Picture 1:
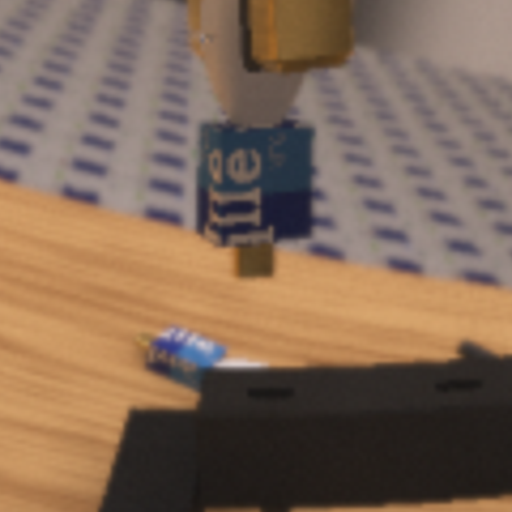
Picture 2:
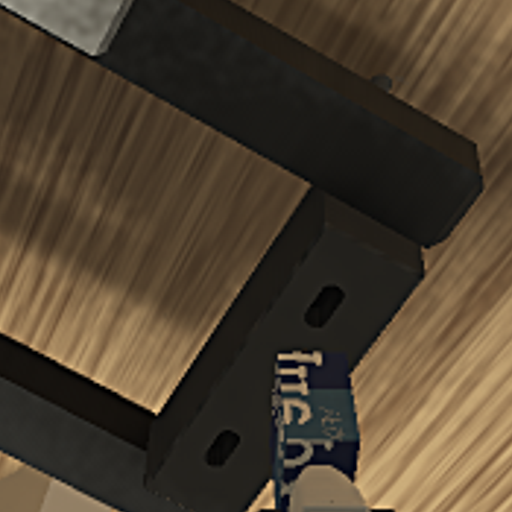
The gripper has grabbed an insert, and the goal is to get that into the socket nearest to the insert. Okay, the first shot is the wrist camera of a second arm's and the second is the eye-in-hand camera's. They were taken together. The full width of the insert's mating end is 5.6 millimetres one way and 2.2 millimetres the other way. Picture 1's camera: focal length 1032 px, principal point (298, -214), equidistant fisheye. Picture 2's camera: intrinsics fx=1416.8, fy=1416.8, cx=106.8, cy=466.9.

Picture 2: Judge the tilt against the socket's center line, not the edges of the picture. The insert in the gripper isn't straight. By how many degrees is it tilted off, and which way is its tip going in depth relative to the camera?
5°, tip toward the camera
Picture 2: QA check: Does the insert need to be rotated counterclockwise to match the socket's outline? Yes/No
No
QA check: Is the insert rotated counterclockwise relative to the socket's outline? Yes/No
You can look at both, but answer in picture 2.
Yes
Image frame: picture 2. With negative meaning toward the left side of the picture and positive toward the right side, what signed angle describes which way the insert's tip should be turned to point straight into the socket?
+3°
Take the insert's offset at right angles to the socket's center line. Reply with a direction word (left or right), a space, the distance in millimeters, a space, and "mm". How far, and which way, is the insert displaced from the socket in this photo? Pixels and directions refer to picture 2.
left 2.6 mm
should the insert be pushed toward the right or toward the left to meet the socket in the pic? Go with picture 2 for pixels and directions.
toward the right
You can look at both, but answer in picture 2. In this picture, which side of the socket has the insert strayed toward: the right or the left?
It has strayed toward the left.
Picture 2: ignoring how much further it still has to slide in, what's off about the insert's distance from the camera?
it's too close
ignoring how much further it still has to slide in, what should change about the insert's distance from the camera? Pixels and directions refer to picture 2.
make it farther
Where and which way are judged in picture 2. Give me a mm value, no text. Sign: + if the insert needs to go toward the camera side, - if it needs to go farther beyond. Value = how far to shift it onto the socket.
-3.2
